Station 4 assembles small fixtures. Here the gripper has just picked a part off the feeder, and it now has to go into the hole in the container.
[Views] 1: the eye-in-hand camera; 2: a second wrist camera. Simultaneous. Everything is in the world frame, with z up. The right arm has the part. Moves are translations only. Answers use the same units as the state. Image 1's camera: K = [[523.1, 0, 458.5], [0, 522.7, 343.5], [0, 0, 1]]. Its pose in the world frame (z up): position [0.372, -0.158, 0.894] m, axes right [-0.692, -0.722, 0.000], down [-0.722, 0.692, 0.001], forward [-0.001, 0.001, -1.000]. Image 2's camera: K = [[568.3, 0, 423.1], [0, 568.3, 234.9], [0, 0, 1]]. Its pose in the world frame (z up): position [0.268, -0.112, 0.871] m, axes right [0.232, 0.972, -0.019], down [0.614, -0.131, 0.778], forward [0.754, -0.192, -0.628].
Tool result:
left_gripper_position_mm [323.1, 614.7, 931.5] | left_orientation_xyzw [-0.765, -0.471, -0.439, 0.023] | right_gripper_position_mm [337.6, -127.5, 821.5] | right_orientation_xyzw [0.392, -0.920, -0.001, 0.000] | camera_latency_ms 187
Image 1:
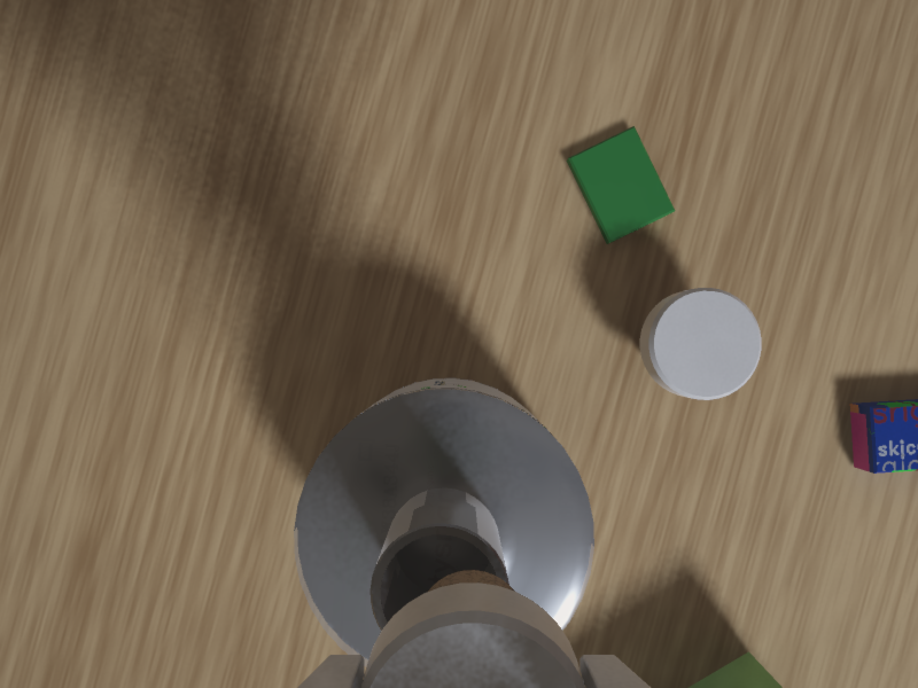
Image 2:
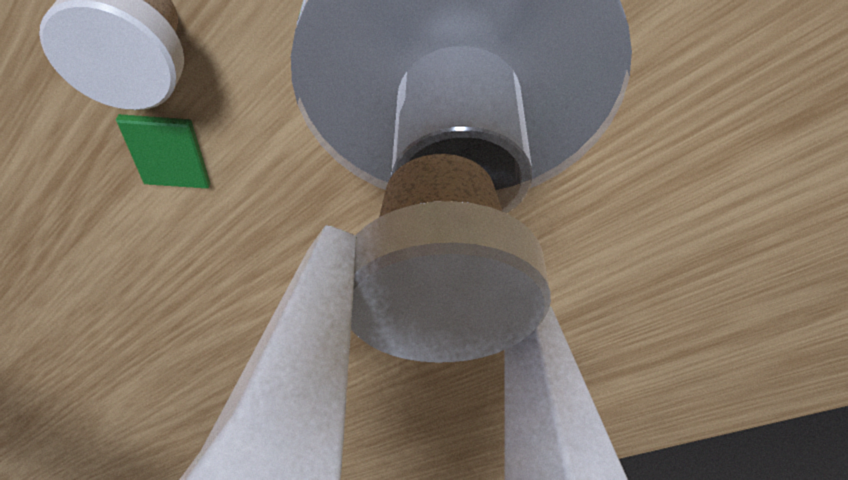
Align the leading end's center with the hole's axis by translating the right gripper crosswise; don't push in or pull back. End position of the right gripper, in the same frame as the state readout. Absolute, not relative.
[342.6, -124.5, 821.5]
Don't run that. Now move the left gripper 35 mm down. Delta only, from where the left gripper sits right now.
[0.0, 0.0, -35.0]
